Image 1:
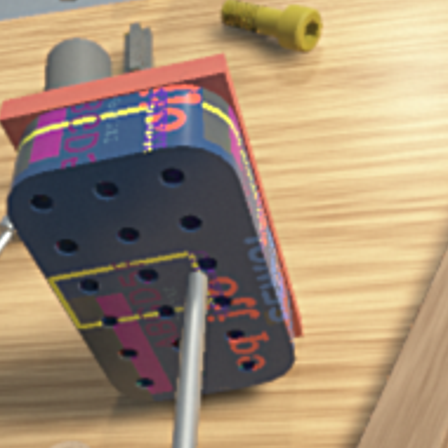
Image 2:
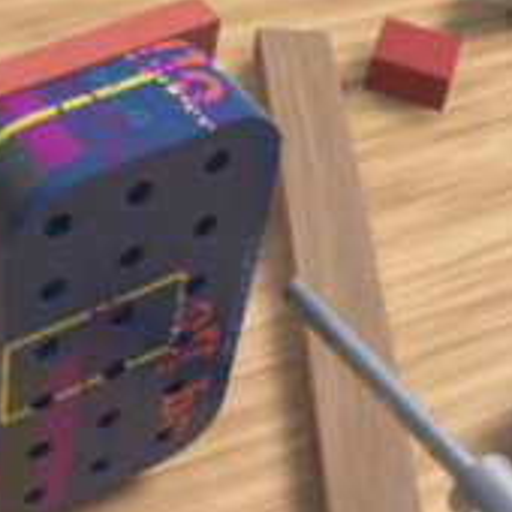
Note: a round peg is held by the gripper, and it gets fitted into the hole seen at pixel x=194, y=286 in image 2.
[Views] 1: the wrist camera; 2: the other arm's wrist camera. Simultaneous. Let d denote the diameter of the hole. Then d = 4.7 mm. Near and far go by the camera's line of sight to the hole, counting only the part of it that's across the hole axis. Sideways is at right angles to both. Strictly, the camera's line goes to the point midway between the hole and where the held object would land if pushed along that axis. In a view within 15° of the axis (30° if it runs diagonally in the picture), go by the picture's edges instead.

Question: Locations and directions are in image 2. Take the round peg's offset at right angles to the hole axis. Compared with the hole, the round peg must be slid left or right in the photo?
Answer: Left
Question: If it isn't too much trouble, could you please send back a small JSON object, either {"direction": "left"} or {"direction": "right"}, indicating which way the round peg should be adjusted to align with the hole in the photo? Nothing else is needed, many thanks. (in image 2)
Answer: {"direction": "left"}
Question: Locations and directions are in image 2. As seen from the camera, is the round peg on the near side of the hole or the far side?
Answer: near
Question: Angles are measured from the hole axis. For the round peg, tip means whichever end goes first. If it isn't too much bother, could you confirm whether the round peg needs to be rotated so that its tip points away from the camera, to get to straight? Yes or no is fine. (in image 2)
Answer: No
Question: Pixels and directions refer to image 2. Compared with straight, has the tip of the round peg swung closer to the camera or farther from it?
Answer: farther
